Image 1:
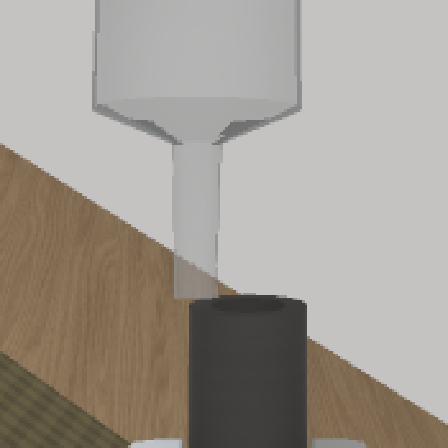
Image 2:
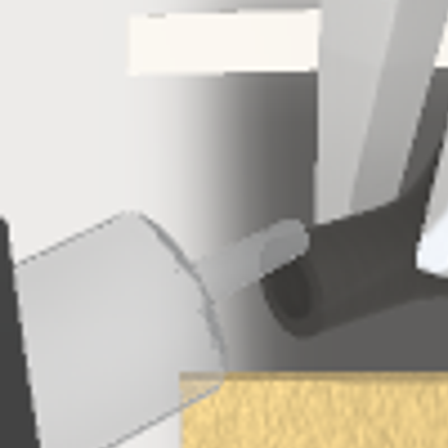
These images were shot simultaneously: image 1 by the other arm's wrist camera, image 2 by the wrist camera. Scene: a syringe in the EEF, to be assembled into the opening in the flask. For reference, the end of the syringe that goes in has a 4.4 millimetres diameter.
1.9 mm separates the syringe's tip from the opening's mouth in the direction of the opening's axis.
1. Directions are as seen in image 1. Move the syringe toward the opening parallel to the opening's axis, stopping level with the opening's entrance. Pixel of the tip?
(194, 321)

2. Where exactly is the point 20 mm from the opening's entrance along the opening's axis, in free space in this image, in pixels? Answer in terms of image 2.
(125, 339)

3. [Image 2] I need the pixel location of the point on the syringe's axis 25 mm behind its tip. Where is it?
(87, 342)

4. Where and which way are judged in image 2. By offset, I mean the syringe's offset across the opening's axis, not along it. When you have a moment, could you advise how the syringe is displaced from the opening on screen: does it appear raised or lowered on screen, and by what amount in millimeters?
Raised, 5 mm

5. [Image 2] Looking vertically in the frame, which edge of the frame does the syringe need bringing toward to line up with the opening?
The bottom edge

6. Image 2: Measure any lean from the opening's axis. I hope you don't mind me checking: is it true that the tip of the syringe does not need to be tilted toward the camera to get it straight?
Yes

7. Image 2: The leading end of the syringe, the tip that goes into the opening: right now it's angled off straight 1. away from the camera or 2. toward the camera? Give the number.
2

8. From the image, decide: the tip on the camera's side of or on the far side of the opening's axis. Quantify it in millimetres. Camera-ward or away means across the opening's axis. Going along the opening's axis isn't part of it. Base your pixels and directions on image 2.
camera's side, 7 mm

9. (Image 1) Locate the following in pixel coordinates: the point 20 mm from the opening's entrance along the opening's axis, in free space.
(248, 85)

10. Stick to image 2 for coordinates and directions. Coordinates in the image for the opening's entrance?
(290, 287)

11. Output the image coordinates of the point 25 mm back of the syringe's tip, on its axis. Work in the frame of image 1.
(197, 14)

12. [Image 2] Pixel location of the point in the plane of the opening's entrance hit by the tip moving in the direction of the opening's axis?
(313, 230)

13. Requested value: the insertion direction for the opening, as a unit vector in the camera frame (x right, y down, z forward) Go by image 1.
[0.00, 0.99, -0.12]

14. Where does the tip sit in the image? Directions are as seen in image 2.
(297, 234)

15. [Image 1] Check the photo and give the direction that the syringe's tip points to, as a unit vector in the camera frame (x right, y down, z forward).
[0.01, 0.96, -0.29]

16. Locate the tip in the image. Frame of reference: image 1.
(195, 298)

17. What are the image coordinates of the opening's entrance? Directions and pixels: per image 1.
(248, 305)
